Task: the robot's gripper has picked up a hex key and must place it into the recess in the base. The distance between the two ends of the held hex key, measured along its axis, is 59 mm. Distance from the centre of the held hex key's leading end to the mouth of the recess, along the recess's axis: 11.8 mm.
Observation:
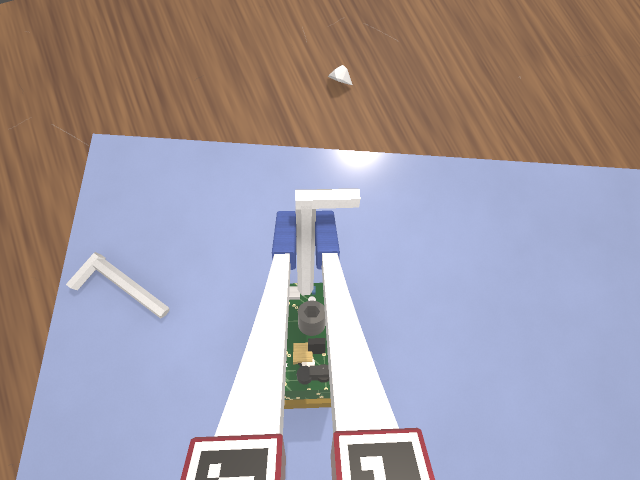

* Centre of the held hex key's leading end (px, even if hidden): (305, 290)
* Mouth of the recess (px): (311, 311)
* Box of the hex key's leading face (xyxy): [299, 285, 311, 295]
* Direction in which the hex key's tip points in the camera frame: [-0.04, 0.72, 0.69]
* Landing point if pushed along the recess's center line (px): (305, 305)
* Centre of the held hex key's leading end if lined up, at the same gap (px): (312, 296)
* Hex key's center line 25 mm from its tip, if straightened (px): (305, 251)
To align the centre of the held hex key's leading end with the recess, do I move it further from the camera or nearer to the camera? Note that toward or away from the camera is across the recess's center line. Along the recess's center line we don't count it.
Nearer
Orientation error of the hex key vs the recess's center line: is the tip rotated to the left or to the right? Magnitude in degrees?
1° left
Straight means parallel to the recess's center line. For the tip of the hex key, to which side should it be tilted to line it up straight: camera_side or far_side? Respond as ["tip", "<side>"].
["tip", "camera_side"]
